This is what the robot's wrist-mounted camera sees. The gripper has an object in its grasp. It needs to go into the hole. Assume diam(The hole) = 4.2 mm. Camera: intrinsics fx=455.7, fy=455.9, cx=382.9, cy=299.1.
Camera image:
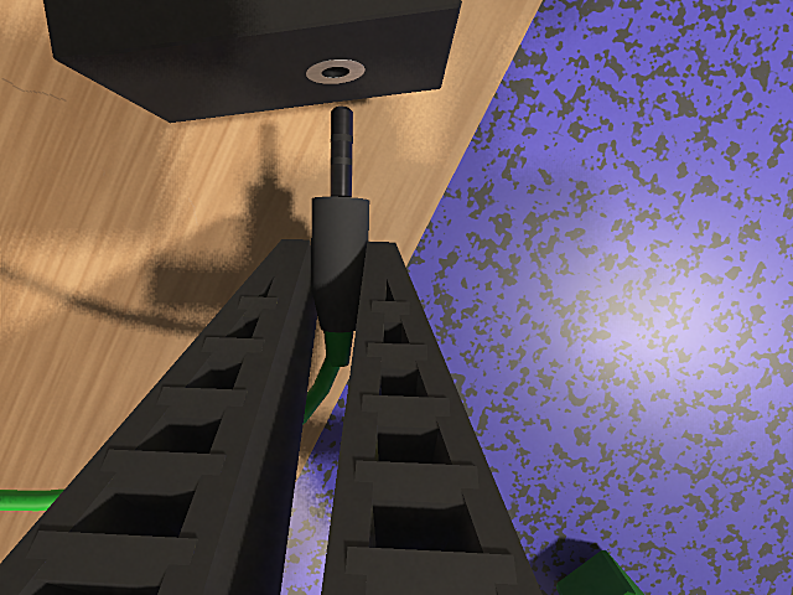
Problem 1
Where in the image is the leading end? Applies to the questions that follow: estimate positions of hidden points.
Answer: (342, 108)
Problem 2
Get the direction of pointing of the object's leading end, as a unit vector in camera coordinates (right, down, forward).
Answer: [0.03, -0.99, -0.12]
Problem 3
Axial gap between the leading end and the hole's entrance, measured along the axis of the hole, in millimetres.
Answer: 4.1 mm
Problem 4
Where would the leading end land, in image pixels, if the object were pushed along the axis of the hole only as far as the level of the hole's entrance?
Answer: (339, 81)
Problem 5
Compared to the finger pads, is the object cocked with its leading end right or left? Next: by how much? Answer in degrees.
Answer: 0 deg
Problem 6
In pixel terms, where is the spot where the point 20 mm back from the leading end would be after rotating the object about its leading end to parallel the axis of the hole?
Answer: (356, 236)
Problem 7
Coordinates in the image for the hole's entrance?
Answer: (335, 72)
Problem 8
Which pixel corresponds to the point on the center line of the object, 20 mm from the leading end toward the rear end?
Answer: (340, 237)
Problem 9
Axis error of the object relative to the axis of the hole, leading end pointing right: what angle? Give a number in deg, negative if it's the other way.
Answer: +8
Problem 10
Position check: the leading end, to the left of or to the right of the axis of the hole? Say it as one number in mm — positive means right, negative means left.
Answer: +0.4
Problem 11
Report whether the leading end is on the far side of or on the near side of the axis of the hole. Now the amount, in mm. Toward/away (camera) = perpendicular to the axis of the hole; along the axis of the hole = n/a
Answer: 3.6 mm to the far side
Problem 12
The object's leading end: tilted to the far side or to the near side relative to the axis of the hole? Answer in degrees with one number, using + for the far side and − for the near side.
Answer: -2
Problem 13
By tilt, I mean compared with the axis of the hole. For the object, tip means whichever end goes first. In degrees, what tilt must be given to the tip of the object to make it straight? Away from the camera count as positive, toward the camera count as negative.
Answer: +2°
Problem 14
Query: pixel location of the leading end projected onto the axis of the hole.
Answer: (338, 100)
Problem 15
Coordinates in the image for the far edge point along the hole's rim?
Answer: (336, 77)
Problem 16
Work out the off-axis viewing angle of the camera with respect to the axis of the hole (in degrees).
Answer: 69
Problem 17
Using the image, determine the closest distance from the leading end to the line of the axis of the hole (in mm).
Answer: 3.7
